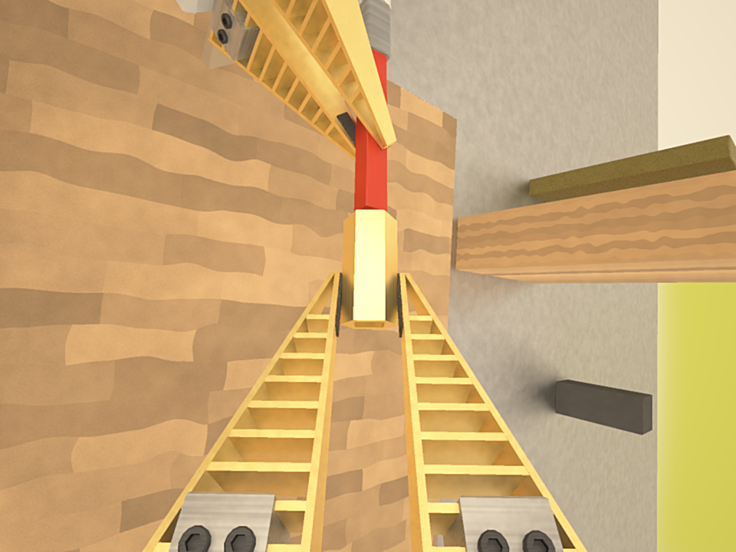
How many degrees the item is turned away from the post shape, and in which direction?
31° counterclockwise
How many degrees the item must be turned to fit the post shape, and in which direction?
31° clockwise
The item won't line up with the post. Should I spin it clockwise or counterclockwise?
Spin it 31° clockwise.
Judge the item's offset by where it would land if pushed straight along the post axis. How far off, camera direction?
3.8 mm too close to the camera.
